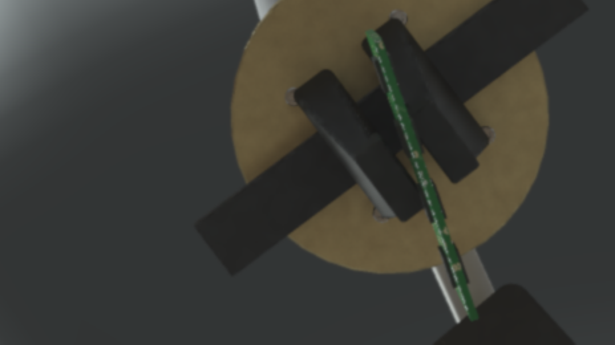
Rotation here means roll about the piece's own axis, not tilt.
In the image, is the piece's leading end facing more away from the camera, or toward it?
toward
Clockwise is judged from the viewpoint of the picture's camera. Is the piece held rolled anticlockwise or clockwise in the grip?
clockwise
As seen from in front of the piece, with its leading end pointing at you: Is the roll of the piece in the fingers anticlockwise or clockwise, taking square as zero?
clockwise
